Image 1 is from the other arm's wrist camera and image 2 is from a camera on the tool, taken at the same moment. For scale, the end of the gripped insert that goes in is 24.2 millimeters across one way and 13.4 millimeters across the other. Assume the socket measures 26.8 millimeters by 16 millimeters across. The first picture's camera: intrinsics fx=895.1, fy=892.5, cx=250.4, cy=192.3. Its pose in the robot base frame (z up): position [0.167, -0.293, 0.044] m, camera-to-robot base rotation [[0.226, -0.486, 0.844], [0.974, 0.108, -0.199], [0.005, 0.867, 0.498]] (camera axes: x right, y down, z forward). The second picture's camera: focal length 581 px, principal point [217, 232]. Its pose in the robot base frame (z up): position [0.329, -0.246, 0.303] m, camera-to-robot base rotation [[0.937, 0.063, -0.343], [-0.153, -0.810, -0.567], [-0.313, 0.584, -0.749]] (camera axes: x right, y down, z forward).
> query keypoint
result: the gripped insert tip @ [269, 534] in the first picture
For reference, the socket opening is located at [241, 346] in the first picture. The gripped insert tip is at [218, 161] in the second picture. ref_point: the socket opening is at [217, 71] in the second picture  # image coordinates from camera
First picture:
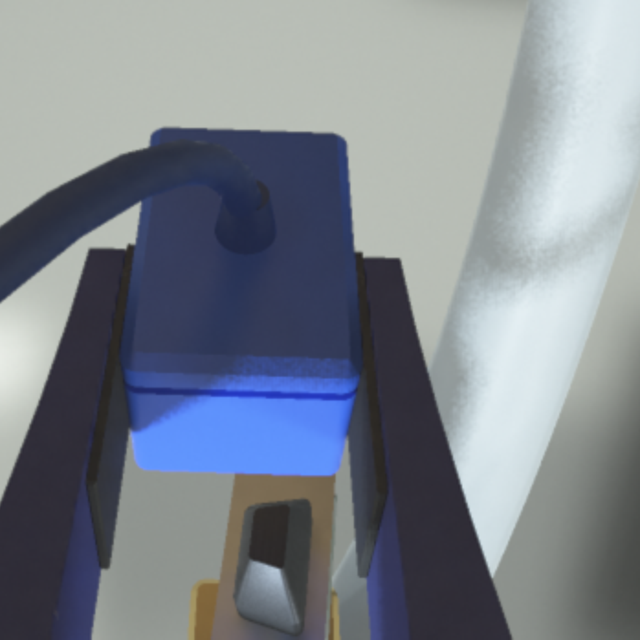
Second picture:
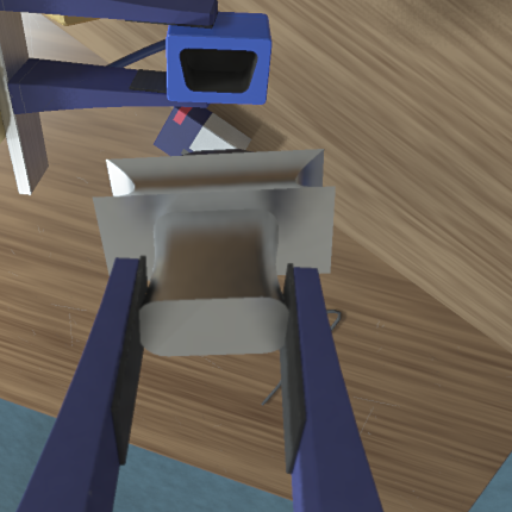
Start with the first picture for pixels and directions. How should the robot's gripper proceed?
Tilt the gripped insert's back end 6° left, pivoting on its tip. Twist it 6° clockwise, as seen from its back end. Move the gripped insert 0.63 cm left. Then push it straight in.
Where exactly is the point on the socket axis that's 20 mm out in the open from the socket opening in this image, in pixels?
[239, 419]
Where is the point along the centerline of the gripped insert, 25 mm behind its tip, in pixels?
[277, 583]
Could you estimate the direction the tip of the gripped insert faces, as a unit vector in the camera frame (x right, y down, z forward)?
[-0.08, -0.68, -0.73]
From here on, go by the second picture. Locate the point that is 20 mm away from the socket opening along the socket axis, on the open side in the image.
[217, 99]
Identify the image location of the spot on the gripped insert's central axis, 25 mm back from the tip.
[216, 214]
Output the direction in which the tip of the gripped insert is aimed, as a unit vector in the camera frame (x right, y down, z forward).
[0.02, -0.57, 0.82]
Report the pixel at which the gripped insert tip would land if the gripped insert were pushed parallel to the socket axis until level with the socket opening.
[220, 54]
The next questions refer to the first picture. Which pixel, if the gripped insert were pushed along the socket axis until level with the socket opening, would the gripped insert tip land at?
[289, 345]
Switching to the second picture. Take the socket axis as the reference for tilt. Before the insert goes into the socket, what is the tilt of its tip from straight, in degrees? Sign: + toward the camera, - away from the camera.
-6°
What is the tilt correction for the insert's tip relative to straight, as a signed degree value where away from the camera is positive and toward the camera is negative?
-6°
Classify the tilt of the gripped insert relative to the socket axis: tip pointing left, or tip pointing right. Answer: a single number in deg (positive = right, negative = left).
0
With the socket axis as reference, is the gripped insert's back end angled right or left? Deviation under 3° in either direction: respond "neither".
neither
